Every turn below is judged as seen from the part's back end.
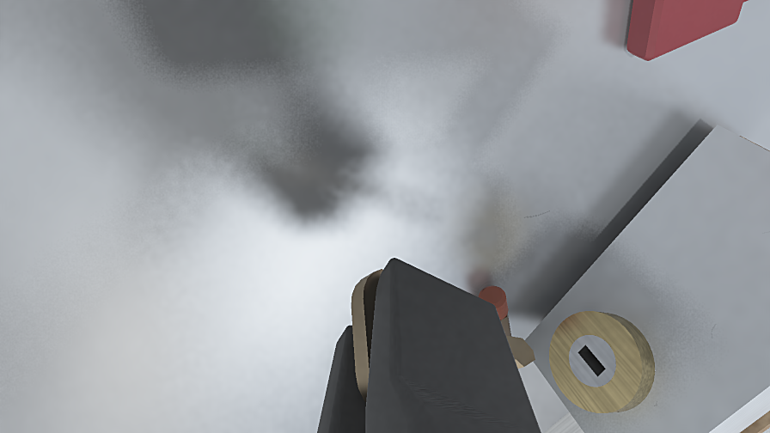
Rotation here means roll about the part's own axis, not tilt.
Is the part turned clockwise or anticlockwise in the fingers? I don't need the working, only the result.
Clockwise
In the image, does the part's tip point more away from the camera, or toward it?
Away
